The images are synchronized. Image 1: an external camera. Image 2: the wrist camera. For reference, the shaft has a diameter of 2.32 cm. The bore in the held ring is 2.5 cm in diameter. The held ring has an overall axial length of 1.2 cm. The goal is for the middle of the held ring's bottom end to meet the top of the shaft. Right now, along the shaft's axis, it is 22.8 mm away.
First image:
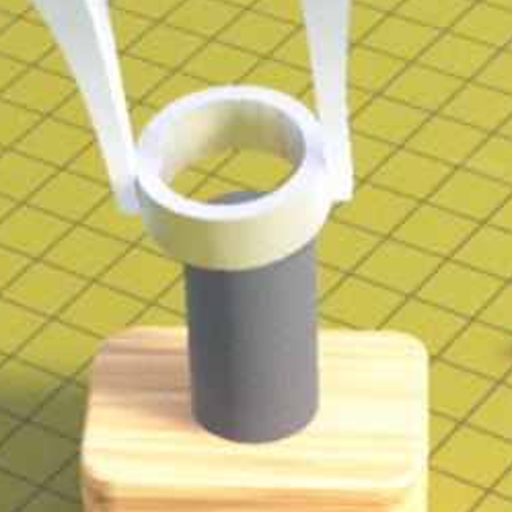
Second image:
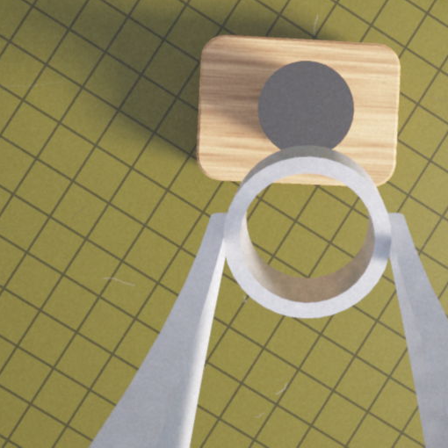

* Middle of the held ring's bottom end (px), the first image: (235,203)
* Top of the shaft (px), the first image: (248,229)
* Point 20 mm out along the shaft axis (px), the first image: (244,135)
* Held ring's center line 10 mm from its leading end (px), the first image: (230,159)
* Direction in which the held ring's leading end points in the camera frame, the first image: [0.15, 0.71, 0.69]
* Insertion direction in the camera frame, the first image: [0.08, 0.81, 0.58]
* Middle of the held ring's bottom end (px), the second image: (307,219)
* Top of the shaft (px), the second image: (306,108)
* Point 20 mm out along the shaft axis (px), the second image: (311,106)
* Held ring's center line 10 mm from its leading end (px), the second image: (307,235)
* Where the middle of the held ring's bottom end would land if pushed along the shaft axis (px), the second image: (302,205)
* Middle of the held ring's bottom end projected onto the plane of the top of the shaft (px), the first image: (240,312)
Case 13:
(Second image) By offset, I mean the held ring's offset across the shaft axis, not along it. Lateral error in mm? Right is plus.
-0.9 mm
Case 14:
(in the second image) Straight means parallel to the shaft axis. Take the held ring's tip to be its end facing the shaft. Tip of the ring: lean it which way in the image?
Left
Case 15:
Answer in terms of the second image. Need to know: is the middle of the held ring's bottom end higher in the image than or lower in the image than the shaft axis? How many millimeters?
Lower, 23.2 mm
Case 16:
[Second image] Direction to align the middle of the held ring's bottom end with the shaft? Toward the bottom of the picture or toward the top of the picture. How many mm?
Up, 23.2 mm
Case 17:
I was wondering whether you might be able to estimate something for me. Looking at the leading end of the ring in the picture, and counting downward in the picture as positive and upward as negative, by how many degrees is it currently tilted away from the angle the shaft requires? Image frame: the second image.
-9°
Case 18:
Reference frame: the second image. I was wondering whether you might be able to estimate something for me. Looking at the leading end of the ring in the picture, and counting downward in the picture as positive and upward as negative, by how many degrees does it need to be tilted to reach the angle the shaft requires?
+9°
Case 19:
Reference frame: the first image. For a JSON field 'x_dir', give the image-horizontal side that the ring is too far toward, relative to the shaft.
left
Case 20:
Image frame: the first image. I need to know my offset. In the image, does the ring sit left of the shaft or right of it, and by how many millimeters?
Left of it, 1.9 mm
